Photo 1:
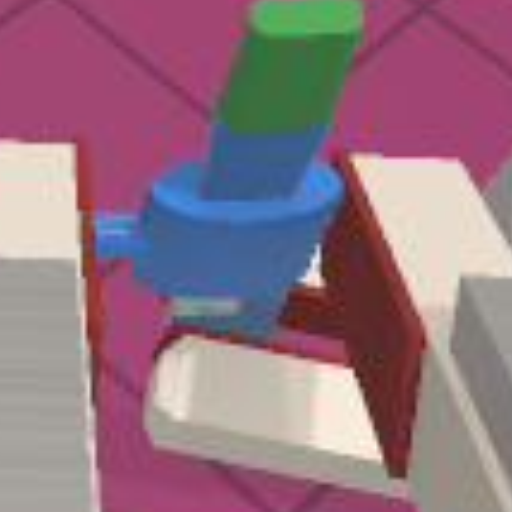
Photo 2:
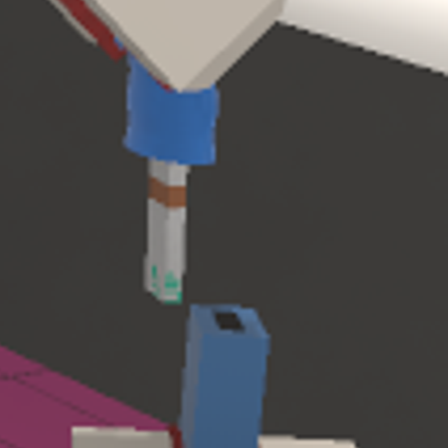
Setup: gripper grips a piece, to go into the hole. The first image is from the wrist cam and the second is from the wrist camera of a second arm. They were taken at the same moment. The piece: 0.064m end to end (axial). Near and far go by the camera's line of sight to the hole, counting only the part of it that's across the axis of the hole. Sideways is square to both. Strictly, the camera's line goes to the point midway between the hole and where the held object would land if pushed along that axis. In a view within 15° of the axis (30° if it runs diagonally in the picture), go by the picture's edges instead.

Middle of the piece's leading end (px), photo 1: (204, 307)
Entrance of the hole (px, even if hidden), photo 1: (239, 262)
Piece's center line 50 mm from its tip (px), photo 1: (276, 102)
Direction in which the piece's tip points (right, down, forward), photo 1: [0.00, 0.39, 0.92]
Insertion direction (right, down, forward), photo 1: [-0.02, 0.42, 0.91]
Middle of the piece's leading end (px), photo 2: (163, 295)
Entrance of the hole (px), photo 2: (228, 320)
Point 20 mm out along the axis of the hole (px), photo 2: (249, 99)
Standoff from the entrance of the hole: 1.3 mm
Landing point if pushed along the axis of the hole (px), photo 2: (162, 309)
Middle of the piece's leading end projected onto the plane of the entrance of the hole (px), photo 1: (202, 311)
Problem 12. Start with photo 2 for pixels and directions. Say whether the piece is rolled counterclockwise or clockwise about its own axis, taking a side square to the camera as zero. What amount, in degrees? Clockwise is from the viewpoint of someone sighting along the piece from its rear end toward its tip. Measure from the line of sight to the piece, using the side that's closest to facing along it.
Can't tell exactly from this view: probably between 3.0 degrees clockwise and 28.0 degrees counterclockwise. I'd look again from closer, or from another side.
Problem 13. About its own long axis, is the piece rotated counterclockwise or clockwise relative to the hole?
Counterclockwise
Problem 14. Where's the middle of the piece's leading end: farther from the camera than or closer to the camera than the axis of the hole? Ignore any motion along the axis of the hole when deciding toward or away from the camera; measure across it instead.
Farther
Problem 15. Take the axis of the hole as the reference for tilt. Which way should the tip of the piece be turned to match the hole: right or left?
Left
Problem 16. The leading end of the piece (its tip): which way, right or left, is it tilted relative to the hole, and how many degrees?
Right, 2.3°
